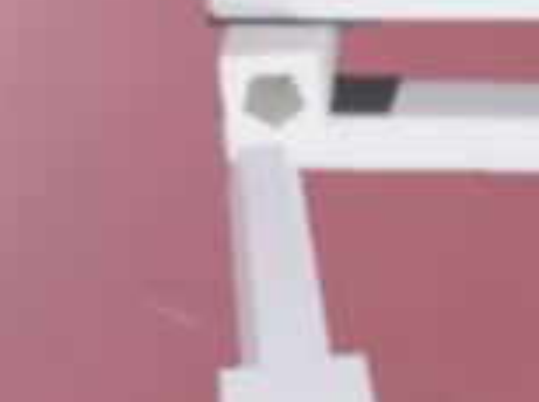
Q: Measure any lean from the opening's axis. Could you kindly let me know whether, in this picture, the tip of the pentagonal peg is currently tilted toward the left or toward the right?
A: The tip is tilted toward the left.

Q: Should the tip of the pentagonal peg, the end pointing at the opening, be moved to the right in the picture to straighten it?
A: Yes

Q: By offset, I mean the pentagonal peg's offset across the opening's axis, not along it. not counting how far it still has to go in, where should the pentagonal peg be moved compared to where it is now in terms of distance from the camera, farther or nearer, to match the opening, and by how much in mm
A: nearer, 1.5 mm

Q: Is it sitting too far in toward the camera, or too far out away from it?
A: Too far out away from it

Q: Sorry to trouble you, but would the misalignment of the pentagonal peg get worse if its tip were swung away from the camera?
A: Yes

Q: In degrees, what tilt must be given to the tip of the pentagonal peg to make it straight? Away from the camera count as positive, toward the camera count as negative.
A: -6.0°
